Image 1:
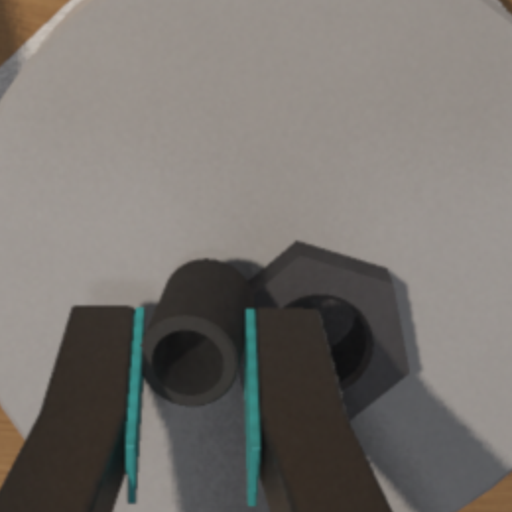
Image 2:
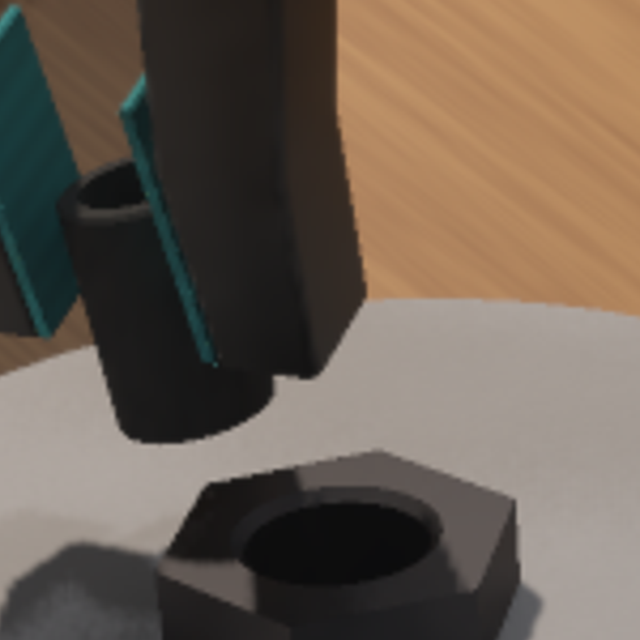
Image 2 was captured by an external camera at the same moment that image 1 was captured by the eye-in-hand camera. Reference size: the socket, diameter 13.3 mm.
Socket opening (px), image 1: (318, 345)
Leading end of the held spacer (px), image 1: (208, 300)
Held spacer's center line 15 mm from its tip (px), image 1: (191, 350)
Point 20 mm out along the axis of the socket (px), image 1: (332, 409)
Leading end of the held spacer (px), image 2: (196, 405)
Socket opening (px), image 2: (336, 534)
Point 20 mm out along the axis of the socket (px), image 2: (314, 277)
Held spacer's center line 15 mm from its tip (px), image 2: (146, 223)
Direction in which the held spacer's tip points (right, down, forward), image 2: [0.27, 0.87, 0.41]
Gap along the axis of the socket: 4.2 mm
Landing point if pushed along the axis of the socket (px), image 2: (202, 455)
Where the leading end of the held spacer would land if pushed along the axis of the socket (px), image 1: (208, 289)
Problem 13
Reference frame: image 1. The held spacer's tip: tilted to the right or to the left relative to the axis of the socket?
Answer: Right
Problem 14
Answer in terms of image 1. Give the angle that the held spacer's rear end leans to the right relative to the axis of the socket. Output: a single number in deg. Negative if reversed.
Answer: -8
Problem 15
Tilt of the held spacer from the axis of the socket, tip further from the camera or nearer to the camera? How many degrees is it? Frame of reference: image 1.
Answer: Nearer, 2 deg
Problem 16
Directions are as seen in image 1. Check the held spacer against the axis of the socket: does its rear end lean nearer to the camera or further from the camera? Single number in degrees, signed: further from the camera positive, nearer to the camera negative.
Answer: 2
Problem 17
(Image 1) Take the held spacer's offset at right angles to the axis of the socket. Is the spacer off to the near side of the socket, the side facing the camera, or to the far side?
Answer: near
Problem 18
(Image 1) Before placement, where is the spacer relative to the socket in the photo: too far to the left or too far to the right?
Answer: It's too far to the left.
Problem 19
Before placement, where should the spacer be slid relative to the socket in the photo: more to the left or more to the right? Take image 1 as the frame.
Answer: It should be slid more to the right.
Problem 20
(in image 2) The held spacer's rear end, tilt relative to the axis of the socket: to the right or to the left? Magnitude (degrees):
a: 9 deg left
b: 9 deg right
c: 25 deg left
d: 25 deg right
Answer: a
